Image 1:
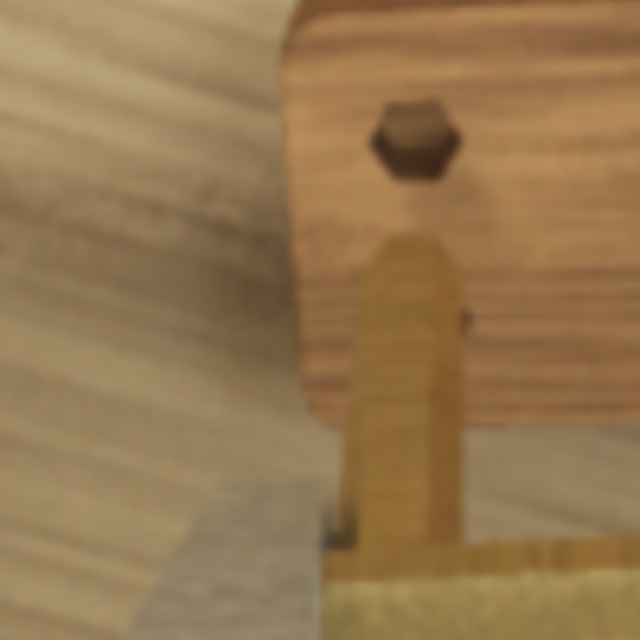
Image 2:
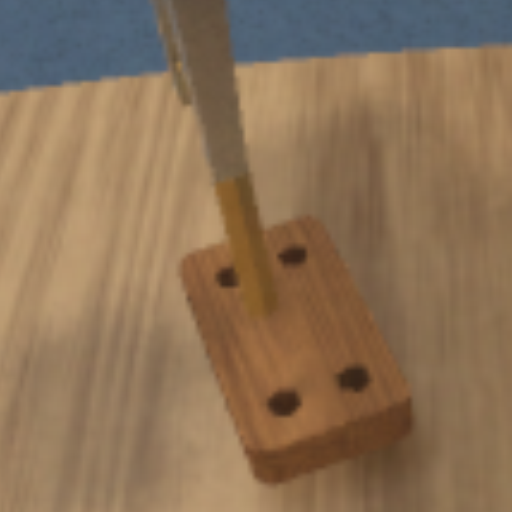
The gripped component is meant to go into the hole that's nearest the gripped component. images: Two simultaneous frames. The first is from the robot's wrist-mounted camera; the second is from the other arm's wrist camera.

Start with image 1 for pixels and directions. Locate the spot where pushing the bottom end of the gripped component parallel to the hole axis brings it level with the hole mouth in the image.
(417, 143)

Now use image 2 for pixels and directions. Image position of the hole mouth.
(284, 402)

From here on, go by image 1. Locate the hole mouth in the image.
(415, 141)

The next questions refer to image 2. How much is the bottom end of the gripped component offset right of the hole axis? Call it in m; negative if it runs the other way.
0.0001

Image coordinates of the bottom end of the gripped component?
(261, 307)

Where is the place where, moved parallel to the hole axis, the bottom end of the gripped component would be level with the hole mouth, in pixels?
(284, 402)

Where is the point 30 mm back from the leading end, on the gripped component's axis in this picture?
(236, 200)

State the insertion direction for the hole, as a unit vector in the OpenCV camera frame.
[0.03, 0.63, 0.78]

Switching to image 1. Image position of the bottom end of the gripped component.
(411, 273)

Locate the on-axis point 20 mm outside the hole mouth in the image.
(411, 220)

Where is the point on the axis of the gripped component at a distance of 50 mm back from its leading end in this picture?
(395, 591)

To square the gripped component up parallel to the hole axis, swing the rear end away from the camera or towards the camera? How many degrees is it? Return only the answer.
0°
